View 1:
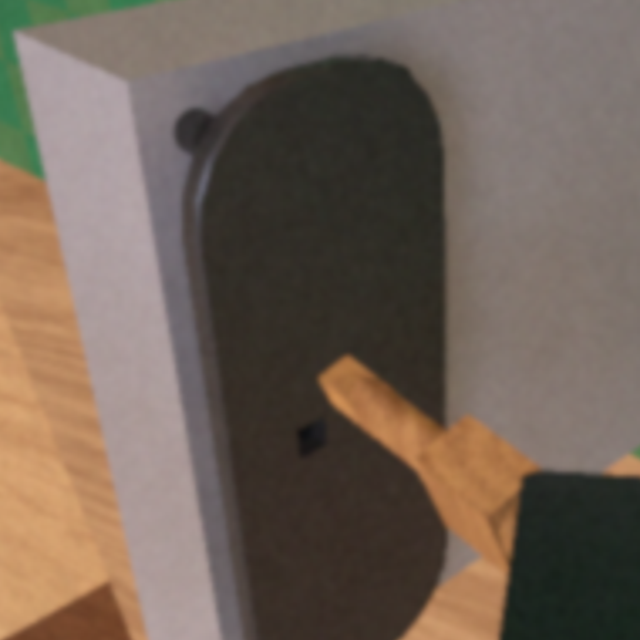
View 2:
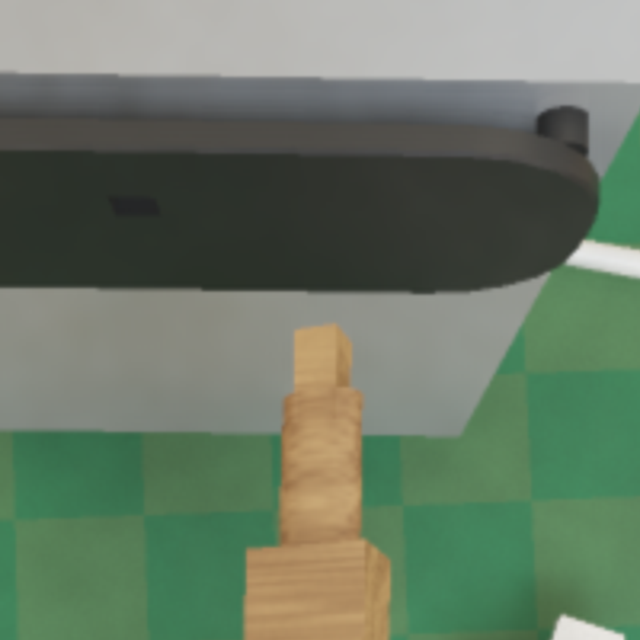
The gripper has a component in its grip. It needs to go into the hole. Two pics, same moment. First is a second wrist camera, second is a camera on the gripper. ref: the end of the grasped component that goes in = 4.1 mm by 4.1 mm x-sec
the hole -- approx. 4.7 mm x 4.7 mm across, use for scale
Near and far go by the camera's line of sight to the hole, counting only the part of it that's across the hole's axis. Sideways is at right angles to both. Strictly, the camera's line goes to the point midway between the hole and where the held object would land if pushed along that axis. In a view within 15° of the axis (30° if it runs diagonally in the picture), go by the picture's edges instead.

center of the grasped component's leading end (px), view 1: (339, 378)
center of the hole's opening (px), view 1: (312, 437)
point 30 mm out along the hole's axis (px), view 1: (480, 541)
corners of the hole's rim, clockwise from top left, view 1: (296, 430), (325, 415), (327, 444), (299, 459)
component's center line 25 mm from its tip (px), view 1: (480, 489)
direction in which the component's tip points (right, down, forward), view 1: [-0.68, -0.47, 0.56]
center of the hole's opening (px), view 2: (135, 207)
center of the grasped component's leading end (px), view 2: (323, 335)
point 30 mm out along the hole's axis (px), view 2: (128, 504)
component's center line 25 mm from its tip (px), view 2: (318, 594)
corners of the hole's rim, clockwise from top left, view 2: (107, 196), (155, 197), (161, 216), (115, 215)
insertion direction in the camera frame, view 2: [0.01, -1.00, 0.05]
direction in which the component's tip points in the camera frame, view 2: [0.02, -0.98, 0.19]
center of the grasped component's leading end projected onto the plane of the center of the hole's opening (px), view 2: (325, 180)
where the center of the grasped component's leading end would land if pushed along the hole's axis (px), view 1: (253, 329)
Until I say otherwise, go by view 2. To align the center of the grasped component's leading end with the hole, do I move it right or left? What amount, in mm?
left, 18 mm
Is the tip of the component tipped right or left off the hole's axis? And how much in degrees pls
right, 1 degree
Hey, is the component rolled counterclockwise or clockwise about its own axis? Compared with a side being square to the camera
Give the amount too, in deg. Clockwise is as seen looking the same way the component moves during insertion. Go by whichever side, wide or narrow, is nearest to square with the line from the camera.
Unclear from this view: probably between 14 degrees counterclockwise and 48 degrees counterclockwise. I'd look again from closer, or from another side.
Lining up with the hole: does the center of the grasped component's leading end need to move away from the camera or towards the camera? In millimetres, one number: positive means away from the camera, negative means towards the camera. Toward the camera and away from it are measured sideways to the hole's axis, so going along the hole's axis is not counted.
8
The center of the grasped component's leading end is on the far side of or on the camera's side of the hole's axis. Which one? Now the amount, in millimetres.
camera's side, 8 mm
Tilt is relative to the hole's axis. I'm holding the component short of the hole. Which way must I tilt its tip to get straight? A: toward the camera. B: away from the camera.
A
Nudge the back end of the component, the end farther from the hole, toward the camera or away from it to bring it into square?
Away from it
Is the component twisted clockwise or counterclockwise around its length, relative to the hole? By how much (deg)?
Can't tell exactly from this view: somewhere between 11 degrees counterclockwise and 40 degrees counterclockwise. I'd look again from closer, or from another side.
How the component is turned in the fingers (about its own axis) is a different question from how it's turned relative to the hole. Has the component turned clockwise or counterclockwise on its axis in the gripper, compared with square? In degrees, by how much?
Hard to tell from this view: probably between 2 degrees counterclockwise and 31 degrees counterclockwise. I'd look again from closer, or from another side.
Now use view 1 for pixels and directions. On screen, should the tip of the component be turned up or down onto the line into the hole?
down
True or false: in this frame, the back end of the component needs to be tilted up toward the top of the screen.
True
